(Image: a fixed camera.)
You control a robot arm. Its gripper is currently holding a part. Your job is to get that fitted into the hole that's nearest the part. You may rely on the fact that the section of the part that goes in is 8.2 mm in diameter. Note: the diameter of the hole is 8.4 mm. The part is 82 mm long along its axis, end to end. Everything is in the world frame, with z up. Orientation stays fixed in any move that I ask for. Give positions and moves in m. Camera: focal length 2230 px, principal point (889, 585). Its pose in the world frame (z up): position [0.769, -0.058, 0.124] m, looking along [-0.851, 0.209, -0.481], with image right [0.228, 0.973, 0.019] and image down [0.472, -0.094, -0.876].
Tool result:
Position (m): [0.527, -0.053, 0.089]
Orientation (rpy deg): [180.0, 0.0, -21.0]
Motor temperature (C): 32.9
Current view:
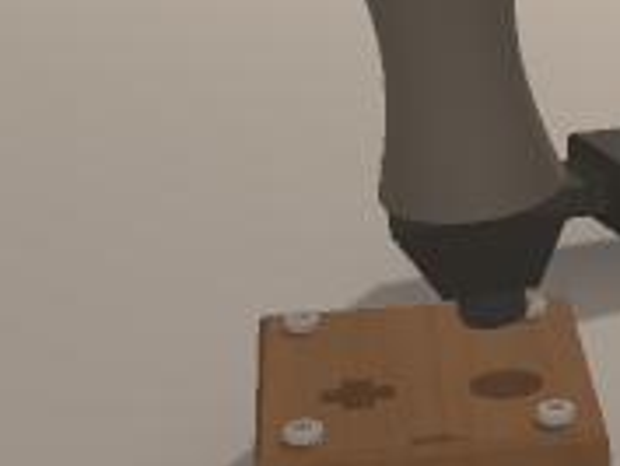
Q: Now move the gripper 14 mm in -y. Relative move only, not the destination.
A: [0.000, -0.014, 0.000]
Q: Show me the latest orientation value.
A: [180.0, 0.0, -21.0]
